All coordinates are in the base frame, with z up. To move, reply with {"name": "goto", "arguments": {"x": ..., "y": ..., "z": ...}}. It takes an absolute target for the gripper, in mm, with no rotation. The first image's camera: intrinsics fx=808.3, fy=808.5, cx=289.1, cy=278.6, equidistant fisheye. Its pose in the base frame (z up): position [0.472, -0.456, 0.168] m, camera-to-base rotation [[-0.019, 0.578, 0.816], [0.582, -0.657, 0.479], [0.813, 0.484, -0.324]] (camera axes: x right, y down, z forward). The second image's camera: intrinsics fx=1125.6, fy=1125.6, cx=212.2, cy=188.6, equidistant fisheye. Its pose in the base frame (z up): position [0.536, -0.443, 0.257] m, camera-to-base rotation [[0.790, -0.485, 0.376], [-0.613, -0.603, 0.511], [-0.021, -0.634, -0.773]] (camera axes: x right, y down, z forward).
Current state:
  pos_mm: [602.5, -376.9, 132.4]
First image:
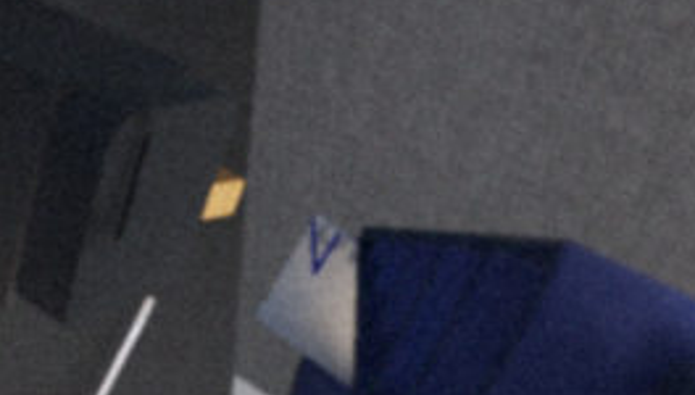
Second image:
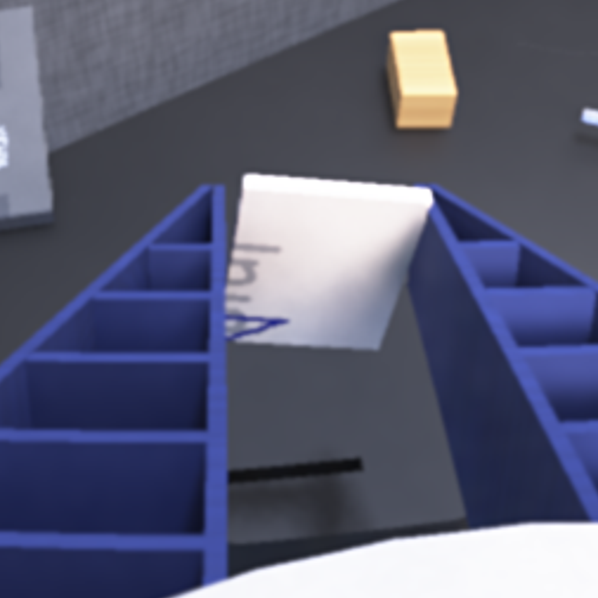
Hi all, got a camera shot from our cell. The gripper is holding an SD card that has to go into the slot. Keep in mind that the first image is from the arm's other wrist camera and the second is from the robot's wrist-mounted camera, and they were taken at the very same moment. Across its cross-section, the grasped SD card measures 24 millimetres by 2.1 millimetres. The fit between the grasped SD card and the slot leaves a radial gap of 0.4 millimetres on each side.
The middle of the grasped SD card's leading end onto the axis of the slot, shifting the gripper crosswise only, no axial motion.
{"name": "goto", "arguments": {"x": 601.8, "y": -377.8, "z": 132.5}}

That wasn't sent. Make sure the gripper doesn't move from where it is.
{"name": "goto", "arguments": {"x": 602.5, "y": -376.9, "z": 132.4}}
